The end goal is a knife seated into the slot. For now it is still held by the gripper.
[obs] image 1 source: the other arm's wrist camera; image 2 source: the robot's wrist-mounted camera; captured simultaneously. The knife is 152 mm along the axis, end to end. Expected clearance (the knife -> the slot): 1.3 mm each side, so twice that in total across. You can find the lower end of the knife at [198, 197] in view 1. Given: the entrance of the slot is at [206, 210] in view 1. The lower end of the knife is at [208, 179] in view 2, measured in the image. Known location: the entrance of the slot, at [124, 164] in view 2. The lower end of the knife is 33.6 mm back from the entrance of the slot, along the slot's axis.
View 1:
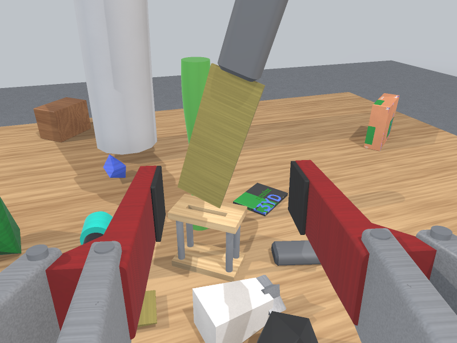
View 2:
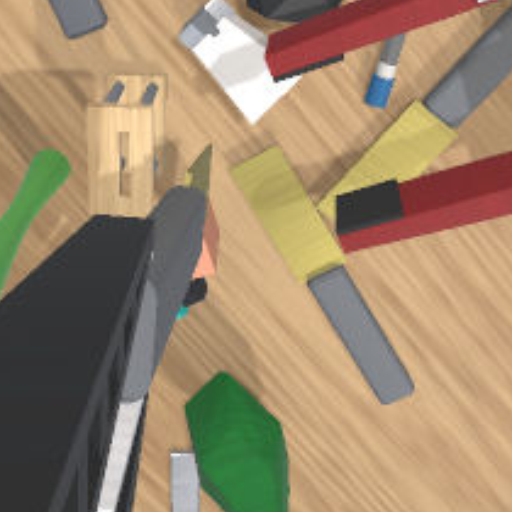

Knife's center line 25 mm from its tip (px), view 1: [210, 158]
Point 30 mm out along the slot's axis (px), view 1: [205, 171]
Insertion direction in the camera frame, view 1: [-0.01, 0.88, 0.48]
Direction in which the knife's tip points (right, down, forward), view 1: [-0.29, 0.81, 0.51]
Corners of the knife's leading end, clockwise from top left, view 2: [210, 143], [212, 143], [206, 216], [204, 216]
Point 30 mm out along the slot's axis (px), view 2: [109, 199]
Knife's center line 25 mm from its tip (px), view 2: [201, 192]
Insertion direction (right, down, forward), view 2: [0.02, -0.30, 0.95]
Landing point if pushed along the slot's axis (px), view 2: [214, 143]
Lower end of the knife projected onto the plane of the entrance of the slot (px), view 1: [200, 246]
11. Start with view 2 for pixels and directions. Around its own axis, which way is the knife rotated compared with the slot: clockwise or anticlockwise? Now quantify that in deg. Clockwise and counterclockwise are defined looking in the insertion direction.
2° clockwise
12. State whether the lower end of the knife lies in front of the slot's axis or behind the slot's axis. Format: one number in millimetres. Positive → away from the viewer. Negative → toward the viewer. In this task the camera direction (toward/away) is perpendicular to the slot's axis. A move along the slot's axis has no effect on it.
-19.7
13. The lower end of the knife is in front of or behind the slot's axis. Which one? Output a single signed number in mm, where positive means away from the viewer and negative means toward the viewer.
-19.7
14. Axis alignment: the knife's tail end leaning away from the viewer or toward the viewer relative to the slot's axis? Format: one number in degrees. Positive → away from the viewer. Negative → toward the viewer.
-16
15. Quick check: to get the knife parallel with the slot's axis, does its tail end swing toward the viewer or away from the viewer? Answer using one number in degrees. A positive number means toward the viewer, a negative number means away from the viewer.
-16
